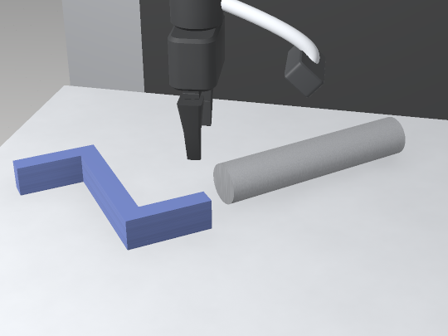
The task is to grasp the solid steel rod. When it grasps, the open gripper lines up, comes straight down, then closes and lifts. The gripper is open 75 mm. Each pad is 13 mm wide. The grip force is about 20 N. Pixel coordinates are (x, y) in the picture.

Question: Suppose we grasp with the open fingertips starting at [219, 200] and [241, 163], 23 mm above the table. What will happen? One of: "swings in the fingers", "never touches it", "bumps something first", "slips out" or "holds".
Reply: bumps something first
